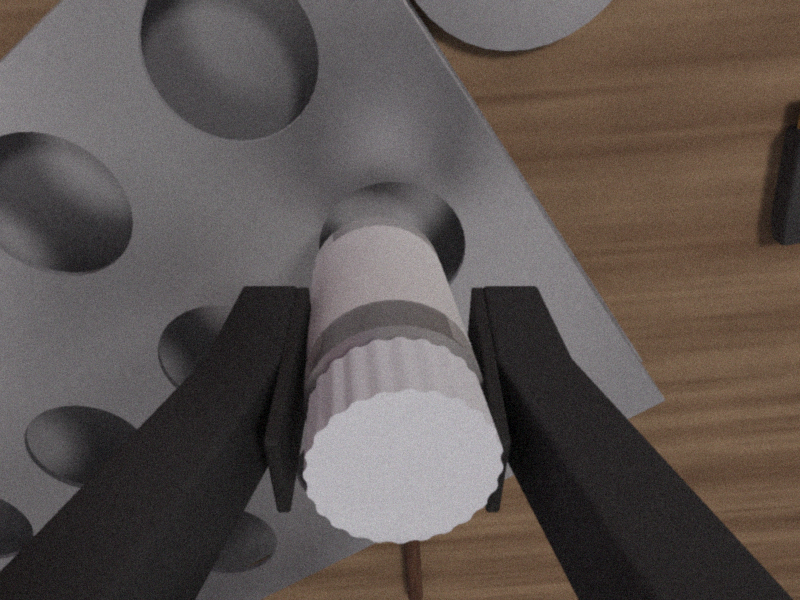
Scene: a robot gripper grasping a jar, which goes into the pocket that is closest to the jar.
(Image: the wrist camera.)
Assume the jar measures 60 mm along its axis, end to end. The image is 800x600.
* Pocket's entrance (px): [392, 250]
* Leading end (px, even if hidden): [376, 272]
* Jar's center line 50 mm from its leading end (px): [397, 420]
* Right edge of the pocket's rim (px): [465, 247]
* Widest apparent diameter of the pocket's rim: 146 px
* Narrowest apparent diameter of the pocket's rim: 128 px
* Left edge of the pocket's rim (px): [319, 253]
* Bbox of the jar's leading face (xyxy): [323, 222, 429, 319]
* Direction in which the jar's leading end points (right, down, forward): [-0.09, -0.45, 0.89]
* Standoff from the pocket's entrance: 13 mm
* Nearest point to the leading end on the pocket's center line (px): [394, 279]
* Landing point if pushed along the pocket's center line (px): [376, 244]
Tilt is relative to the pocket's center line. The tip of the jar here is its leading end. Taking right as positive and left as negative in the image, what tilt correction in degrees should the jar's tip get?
3°
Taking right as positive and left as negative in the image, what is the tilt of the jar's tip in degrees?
-3°
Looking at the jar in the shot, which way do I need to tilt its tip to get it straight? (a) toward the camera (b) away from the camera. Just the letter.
a
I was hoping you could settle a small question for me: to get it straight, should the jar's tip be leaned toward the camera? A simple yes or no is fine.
Yes
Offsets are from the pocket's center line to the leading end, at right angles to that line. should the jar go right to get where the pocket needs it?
yes
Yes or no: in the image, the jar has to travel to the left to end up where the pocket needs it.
No
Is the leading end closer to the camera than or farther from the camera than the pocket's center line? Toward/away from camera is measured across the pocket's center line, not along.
Closer
